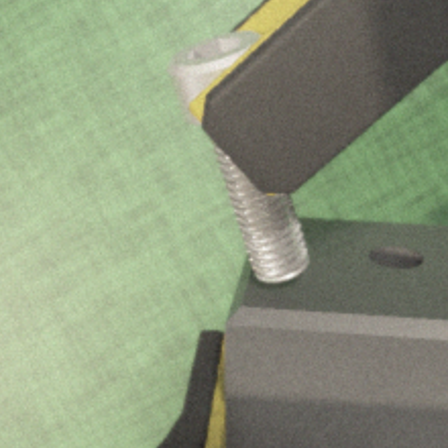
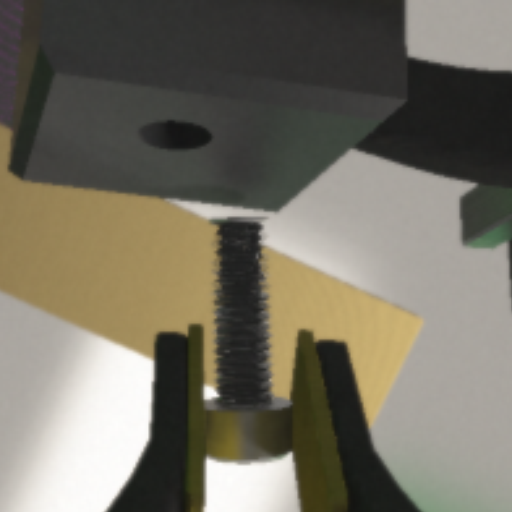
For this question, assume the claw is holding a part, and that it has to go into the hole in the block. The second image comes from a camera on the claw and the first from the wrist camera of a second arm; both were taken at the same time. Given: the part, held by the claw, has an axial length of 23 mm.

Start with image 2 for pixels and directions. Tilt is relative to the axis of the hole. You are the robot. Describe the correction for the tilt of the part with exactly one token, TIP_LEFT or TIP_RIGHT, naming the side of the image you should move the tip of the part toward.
TIP_RIGHT
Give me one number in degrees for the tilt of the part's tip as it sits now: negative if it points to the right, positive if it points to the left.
+4°
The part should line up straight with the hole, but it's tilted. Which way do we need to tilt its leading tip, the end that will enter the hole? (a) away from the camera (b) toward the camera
a
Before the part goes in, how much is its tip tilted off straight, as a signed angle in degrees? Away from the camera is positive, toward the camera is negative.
-18°
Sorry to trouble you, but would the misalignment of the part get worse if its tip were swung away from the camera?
No
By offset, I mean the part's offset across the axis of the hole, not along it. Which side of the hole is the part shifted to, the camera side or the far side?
The far side, 14 mm.
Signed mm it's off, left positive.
-6 mm
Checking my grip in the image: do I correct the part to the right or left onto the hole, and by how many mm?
Left, 6 mm
